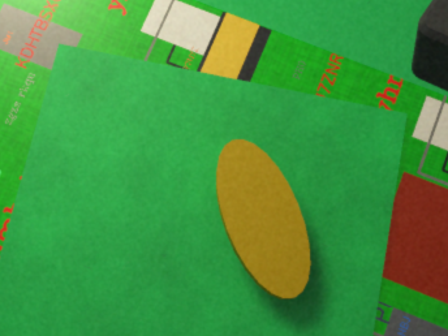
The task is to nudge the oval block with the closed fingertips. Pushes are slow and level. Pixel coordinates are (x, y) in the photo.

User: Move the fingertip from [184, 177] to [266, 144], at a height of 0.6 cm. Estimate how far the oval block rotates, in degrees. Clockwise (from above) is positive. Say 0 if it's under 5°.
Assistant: 29
